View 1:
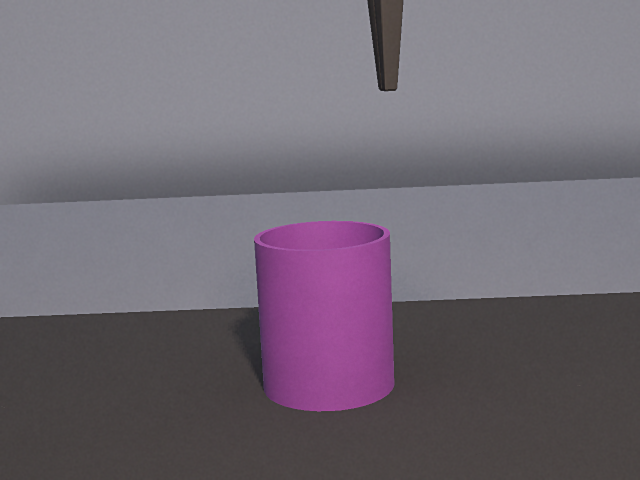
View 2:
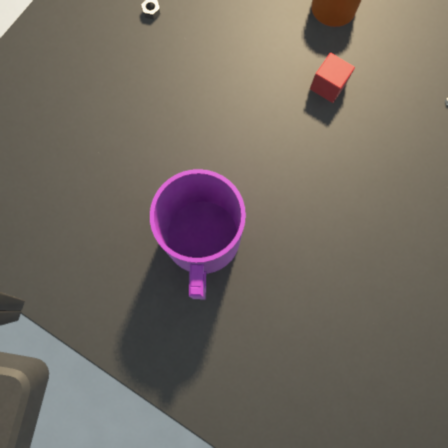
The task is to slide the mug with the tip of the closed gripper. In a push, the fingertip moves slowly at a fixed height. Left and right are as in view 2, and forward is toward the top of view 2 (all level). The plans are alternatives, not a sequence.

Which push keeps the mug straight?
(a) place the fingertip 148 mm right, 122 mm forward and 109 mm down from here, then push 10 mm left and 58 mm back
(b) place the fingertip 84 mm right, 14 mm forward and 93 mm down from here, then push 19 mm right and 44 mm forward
(b)
